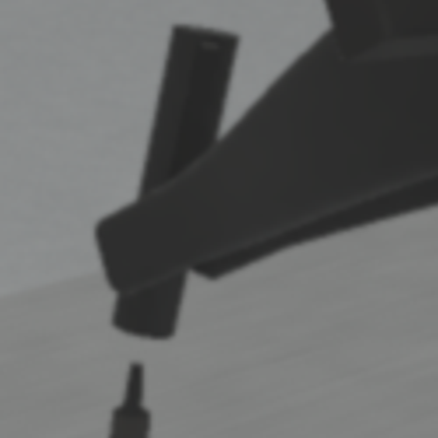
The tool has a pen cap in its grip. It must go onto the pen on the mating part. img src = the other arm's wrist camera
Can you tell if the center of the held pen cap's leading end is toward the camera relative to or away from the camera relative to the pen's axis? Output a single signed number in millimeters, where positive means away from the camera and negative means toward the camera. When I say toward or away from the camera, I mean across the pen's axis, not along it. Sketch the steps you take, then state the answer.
Lower end at (142, 330), pen at (136, 364)
Gap along the axis ≈ 5.9 mm
Pushed straight on, it lands at (138, 367)
Its miss has a component of 3.2 px toward the camera
Scale that way ≈ 2.34 px/mm
Offset = 3.2 / 2.34 = 1.4 mm
So: -1.4
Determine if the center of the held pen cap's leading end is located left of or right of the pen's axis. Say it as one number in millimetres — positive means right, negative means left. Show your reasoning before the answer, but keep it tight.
Lower end at (142, 330), pen at (136, 364)
Gap along the axis ≈ 5.9 mm
Pushed straight on, it lands at (138, 367)
Its miss has a component of 2.0 px right
Scale that way ≈ 6.8 px/mm
Offset = 2.0 / 6.8 = 0.3 mm
So: 0.3
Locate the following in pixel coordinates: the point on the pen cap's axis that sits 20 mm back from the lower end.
(170, 198)
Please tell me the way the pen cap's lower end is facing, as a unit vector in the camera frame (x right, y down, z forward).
[-0.14, 0.93, 0.33]
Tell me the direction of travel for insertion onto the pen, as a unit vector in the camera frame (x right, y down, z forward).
[-0.02, 0.92, 0.39]
